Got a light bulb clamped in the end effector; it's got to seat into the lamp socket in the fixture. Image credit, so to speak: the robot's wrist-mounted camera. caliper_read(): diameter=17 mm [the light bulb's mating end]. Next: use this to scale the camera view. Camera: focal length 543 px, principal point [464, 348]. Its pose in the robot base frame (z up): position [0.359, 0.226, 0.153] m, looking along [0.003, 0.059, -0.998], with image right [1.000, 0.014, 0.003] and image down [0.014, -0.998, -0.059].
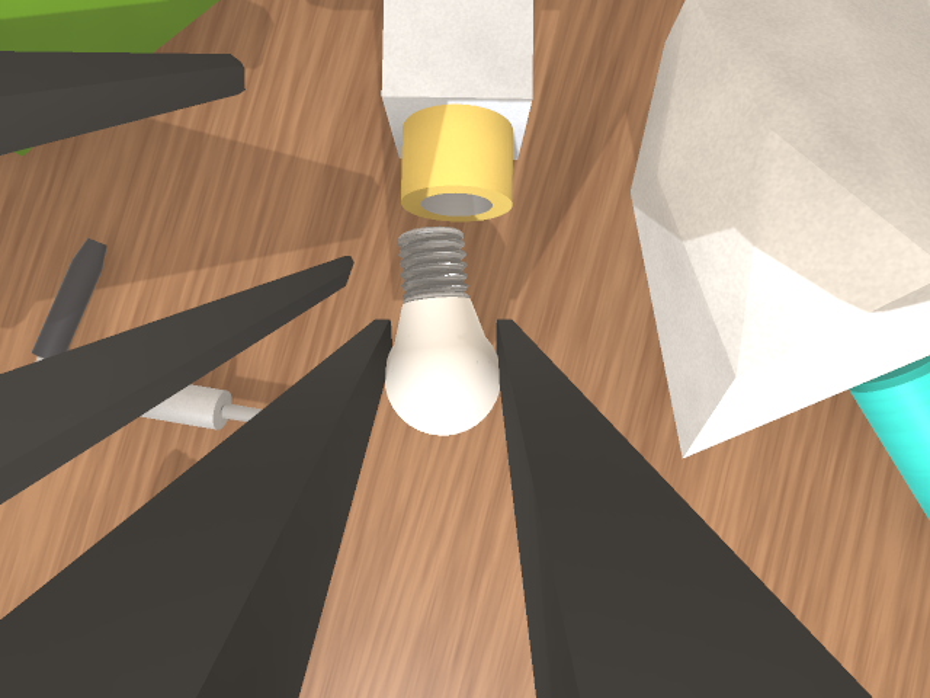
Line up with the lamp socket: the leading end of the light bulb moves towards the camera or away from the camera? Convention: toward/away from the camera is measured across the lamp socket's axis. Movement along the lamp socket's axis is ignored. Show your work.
Leading end at [430, 235], lamp socket at [456, 205]
Gap along the axis ≈ 8.6 mm
Pushed straight in, it lands at [431, 201]
Its miss has a component of 2.8 px towards the camera
Scale that way ≈ 1.29 px/mm
Offset = 2.8 / 1.29 = 2.2 mm
=> away

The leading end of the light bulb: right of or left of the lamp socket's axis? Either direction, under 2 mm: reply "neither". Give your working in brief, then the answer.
Leading end at [430, 235], lamp socket at [456, 205]
Gap along the axis ≈ 8.6 mm
Pushed straight in, it lands at [431, 201]
Its miss has a component of 25.3 px left
Scale that way ≈ 3.96 px/mm
Offset = 25.3 / 3.96 = 6.4 mm
=> left

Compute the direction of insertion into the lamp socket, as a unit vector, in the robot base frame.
[0.00, 1.00, 0.00]

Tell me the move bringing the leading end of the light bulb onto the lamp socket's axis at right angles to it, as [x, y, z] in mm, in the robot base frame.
[6.3, 0.0, -2.4]

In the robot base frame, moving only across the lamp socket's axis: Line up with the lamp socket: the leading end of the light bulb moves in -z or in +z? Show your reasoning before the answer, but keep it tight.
Move right ≈ 6.4 mm, along [1.00, 0.00, -0.04]
Move away from the camera ≈ 2.2 mm, along [-0.04, 0.00, -1.00]
z: 6.4 × -0.04 + 2.2 × -1.0 = -2.5 mm
=> -z

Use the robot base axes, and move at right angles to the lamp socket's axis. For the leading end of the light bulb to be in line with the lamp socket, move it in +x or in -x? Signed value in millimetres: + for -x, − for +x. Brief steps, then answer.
Move right ≈ 6.4 mm, along [1.00, 0.00, -0.04]
Move away from the camera ≈ 2.2 mm, along [-0.04, 0.00, -1.00]
x: 6.4 × 1.0 + 2.2 × -0.04 = 6.3 mm
=> -6.3

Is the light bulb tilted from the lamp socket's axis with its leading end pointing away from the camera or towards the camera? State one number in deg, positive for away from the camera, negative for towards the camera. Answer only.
0

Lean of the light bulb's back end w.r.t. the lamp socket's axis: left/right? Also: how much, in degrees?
6 deg right

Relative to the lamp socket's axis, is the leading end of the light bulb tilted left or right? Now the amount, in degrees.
6 deg left
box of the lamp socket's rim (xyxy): [420, 193, 492, 216]
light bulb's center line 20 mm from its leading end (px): [437, 315]
